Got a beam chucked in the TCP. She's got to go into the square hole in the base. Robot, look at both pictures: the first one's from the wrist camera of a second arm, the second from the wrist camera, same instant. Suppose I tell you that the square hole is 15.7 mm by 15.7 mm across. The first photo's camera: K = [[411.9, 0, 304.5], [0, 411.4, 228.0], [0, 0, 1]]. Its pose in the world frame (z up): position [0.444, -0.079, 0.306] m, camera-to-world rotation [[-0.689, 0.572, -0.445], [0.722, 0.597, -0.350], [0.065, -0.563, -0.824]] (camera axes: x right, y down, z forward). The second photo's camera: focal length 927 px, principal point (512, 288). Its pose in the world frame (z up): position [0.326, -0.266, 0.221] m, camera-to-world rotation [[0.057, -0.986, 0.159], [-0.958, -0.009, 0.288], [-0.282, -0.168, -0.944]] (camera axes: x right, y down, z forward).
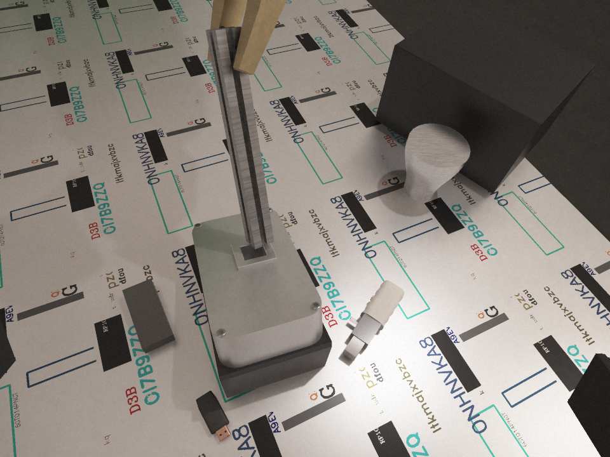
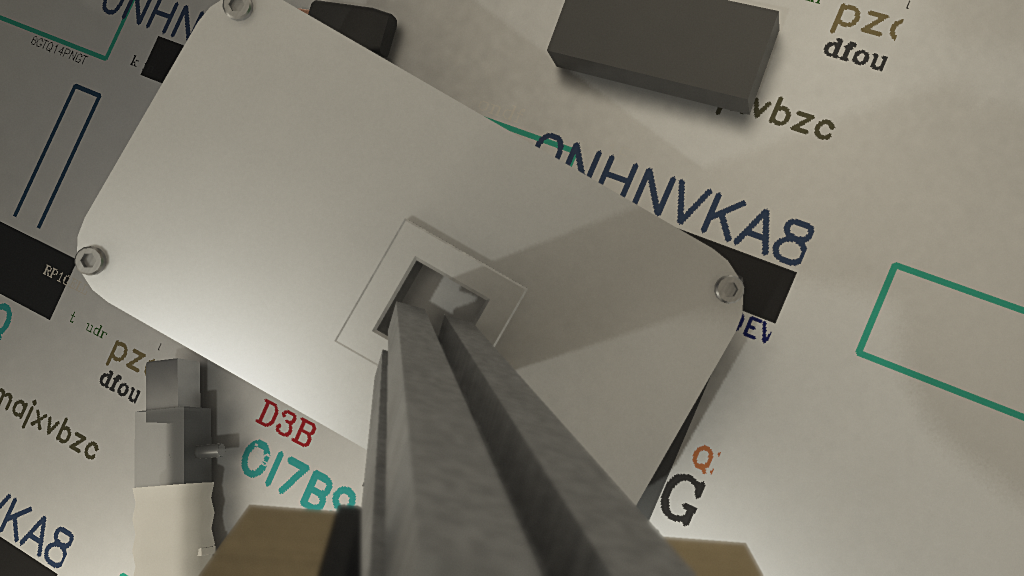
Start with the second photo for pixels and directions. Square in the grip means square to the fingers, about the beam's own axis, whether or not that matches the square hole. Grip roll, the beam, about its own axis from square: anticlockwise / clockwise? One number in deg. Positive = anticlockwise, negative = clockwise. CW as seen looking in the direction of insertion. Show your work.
Across its tip, its midline runs from (385, 339) to (461, 360)
Square in the fingers, that would run from (384, 347) to (463, 352)
So it's rolled about 12° clockwise
So: -12
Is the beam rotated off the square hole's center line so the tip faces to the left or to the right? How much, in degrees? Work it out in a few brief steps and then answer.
Tip at (423, 349)
50 mm back along its center line: (437, 397)
If it were straight, that would be at (394, 375)
The difference has a component of 42.6 px to the right
At about 7.36 px/mm, that's 42.6 / 7.36 = 5.8 mm
Its back end leans asin(5.8 / 50) = 7° that way, so its tip points to the left
So: 7° left
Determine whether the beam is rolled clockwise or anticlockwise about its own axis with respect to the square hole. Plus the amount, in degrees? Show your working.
Across its tip, its midline runs from (385, 339) to (461, 360)
Matched to the square hole, that would run from (389, 330) to (458, 368)
So it's rolled about 14° anticlockwise
So: 14° anticlockwise
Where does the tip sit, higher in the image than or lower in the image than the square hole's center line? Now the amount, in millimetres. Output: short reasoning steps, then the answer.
Tip at (423, 349), square hole at (431, 315)
Gap along the axis ≈ 5.0 mm
Pushed straight in, it lands at (425, 348)
Its miss has a component of 33.0 px toward the bottom of the picture
Scale that way ≈ 5.12 px/mm
Offset = 33.0 / 5.12 = 6.4 mm
So: 6.4 mm lower
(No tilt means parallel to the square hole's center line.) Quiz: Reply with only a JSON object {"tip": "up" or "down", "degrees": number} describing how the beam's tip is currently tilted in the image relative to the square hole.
{"tip": "up", "degrees": 3}
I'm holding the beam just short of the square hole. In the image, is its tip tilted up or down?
Up
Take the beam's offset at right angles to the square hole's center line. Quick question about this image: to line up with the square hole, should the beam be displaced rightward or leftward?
It should be displaced rightward.
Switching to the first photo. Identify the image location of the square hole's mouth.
(253, 250)
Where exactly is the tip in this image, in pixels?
(260, 241)
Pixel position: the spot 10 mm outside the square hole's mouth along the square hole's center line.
(251, 239)
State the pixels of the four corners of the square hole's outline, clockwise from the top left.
(240, 246), (261, 241), (266, 254), (244, 260)
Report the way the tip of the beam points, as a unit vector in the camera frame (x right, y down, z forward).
[0.09, 0.87, 0.49]
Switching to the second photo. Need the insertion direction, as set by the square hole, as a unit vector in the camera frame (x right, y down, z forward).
[-0.02, 0.00, 1.00]
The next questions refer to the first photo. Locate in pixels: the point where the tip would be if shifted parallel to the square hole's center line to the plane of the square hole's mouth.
(260, 246)
